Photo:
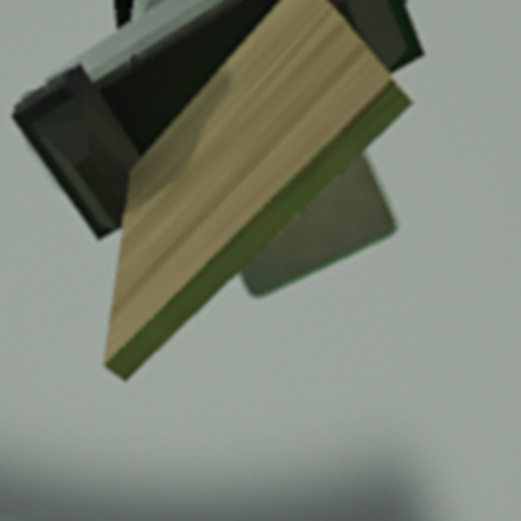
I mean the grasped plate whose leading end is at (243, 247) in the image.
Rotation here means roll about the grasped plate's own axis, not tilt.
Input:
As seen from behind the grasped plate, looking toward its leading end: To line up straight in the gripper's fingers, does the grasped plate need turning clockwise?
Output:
No
